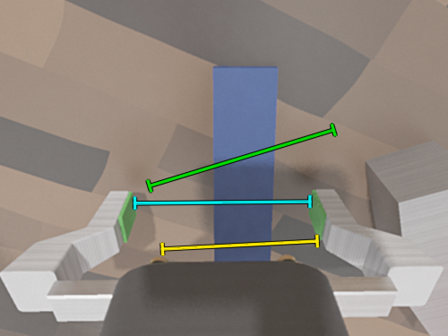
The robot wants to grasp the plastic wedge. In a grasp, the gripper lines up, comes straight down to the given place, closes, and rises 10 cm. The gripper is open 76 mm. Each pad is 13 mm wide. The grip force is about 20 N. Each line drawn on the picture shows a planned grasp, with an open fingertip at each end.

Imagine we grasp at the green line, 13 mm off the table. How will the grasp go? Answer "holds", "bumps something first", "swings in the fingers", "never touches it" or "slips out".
slips out
